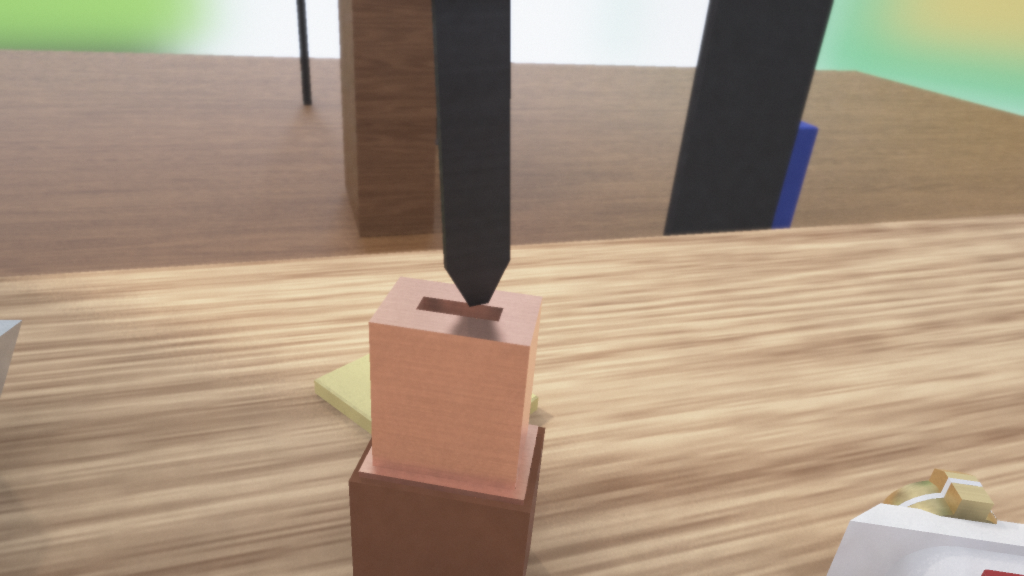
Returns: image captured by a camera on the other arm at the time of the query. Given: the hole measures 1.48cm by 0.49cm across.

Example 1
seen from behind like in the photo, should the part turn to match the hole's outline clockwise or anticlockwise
clockwise
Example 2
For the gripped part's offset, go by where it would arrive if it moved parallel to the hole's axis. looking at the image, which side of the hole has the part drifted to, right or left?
right
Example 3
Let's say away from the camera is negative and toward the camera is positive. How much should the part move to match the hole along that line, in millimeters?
+1.5 mm
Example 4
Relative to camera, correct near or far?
Near
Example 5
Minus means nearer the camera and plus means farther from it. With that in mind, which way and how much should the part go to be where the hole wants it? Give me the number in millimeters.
-1.5 mm
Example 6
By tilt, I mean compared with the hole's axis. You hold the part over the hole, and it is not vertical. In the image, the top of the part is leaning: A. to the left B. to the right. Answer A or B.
A
